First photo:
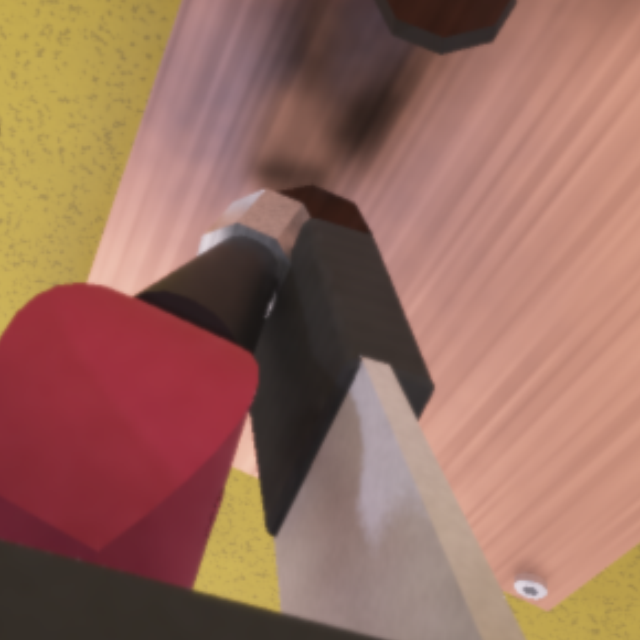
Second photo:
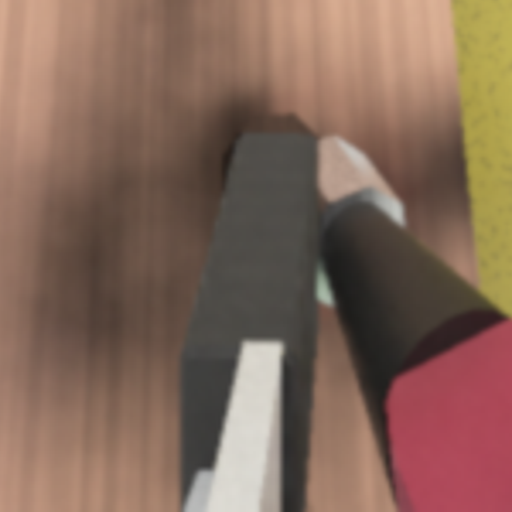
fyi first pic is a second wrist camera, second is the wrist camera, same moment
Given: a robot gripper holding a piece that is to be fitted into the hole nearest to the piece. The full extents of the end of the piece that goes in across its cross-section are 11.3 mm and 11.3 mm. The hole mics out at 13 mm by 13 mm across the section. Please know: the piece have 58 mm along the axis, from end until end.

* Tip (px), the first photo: (273, 235)
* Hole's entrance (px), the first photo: (315, 226)
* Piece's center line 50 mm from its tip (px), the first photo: (72, 499)
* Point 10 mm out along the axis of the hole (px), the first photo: (298, 288)
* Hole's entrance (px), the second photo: (275, 175)
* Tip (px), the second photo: (319, 187)
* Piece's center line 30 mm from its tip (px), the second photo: (455, 407)
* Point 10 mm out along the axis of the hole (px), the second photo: (284, 198)
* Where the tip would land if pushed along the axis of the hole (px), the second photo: (313, 177)
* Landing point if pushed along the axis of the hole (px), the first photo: (282, 208)
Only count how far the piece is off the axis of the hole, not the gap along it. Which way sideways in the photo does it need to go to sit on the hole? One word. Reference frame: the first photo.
right
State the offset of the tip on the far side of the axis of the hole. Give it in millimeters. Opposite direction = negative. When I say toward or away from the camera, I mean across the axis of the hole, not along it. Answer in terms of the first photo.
-1
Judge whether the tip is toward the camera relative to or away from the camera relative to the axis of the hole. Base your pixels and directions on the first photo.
Toward
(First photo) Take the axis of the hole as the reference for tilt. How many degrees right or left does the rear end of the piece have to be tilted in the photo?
9° right.
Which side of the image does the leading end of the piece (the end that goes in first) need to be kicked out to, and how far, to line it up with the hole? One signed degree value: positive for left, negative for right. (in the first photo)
9°
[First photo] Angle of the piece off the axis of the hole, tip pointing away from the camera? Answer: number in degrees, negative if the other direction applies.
19
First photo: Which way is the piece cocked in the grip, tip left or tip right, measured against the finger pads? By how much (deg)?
Right, 25°
